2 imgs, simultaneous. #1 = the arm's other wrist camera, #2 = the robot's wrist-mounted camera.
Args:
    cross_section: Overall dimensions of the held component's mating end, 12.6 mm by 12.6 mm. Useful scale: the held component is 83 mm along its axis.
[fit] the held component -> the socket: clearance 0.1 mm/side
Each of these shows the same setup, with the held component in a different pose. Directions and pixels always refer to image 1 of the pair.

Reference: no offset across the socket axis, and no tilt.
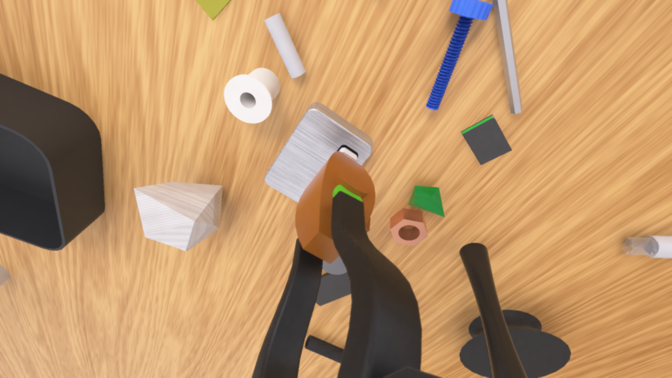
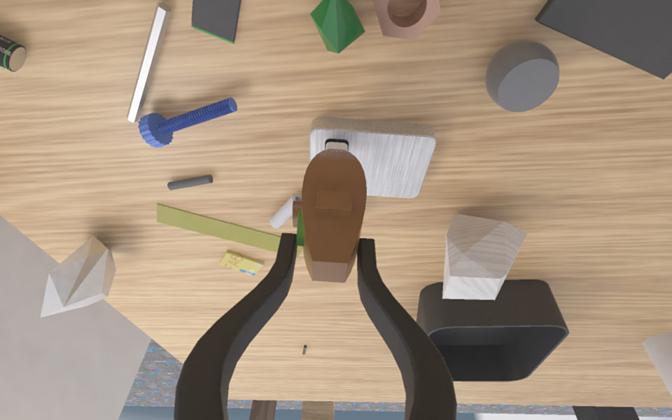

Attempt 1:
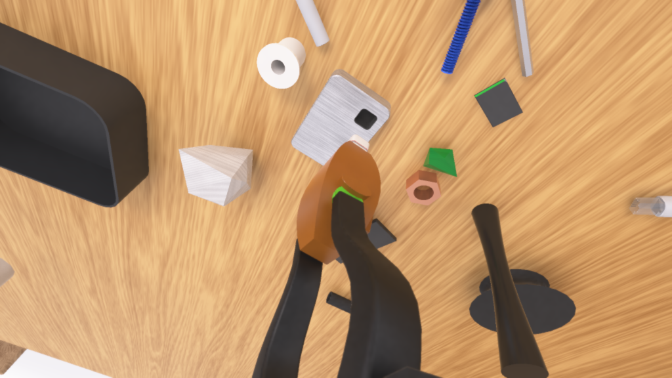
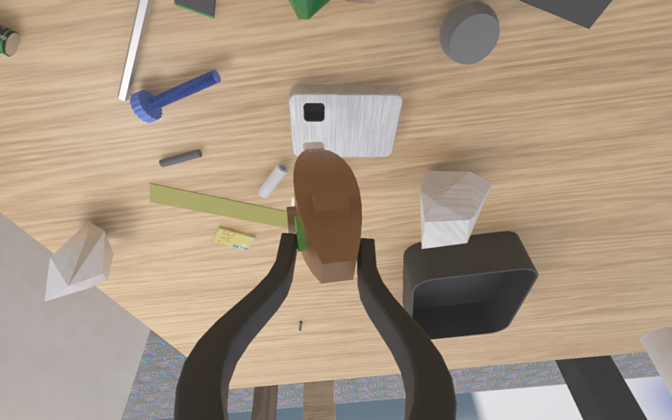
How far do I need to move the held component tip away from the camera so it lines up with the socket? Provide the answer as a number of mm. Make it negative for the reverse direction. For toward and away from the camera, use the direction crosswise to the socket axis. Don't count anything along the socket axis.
+1.7
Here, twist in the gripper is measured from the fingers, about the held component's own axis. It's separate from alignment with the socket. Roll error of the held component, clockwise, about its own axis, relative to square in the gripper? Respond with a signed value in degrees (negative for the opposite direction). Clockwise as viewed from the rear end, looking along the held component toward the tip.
0
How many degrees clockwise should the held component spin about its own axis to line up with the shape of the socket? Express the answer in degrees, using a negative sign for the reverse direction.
-1
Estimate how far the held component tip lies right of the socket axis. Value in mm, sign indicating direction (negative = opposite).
-1.3
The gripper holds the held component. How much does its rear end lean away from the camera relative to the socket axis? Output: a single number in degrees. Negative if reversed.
+7
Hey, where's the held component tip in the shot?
[357, 144]
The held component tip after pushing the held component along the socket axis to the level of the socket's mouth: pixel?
[364, 117]

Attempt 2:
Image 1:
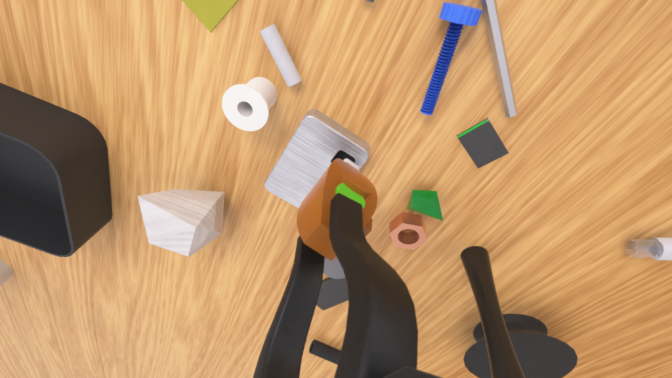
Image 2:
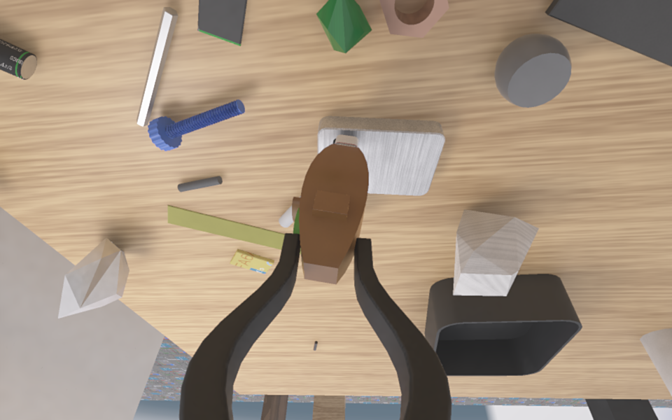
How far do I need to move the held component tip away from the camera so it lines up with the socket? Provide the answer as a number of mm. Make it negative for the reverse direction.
-3.0
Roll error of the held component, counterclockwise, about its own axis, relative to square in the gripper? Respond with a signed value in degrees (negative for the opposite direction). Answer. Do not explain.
0
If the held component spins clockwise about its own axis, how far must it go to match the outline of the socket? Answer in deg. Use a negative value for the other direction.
-2
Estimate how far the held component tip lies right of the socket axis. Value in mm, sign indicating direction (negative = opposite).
+4.6
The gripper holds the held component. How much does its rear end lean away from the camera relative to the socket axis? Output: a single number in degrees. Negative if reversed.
-8
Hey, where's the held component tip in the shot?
[348, 168]
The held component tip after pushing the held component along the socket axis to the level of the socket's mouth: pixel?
[348, 166]

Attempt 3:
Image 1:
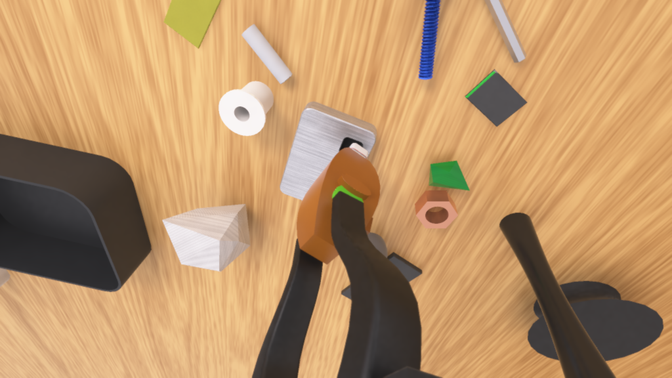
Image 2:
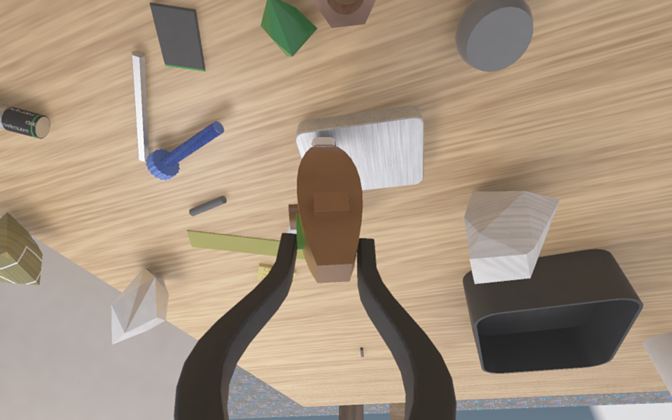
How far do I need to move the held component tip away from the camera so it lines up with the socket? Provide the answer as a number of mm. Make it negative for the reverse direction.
-1.1
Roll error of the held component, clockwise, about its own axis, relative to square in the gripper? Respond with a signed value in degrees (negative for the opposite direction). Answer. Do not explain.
-1
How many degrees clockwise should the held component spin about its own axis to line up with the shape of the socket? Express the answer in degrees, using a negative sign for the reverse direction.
-13
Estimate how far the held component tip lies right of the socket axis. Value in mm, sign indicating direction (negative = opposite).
+4.3
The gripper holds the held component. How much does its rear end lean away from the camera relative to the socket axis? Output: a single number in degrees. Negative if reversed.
+5
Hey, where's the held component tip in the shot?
[356, 152]
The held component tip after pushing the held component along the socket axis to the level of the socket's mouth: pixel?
[356, 151]

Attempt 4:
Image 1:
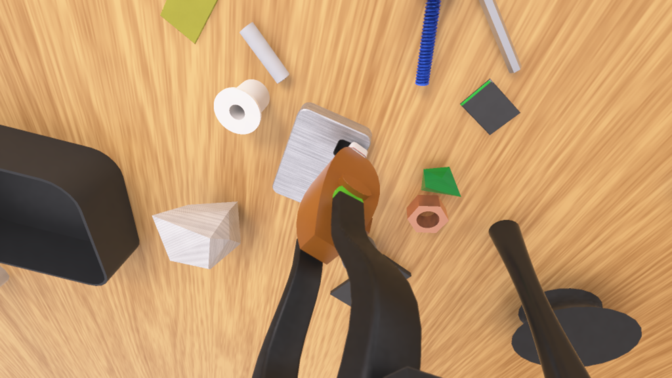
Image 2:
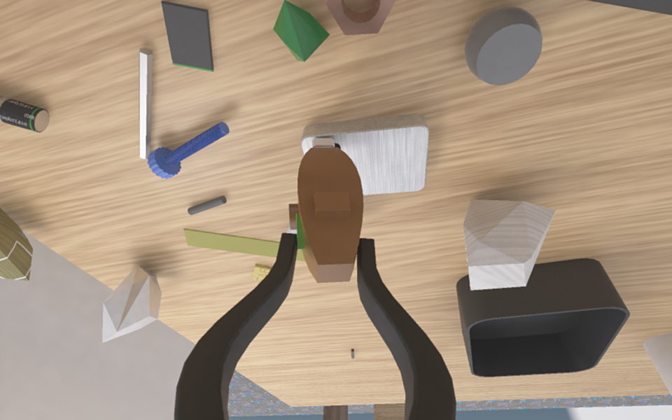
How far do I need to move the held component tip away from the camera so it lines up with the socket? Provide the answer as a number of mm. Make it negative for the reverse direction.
+1.4
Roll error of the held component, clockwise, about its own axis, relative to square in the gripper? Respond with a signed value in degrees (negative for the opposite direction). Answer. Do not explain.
0
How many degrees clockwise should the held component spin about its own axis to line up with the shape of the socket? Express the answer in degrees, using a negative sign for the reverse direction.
-11
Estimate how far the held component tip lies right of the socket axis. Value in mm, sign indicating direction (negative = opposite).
+7.0
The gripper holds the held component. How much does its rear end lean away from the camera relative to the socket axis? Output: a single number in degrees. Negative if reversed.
+5
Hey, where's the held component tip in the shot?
[356, 152]
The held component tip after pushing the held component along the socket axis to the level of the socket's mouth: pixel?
[356, 150]
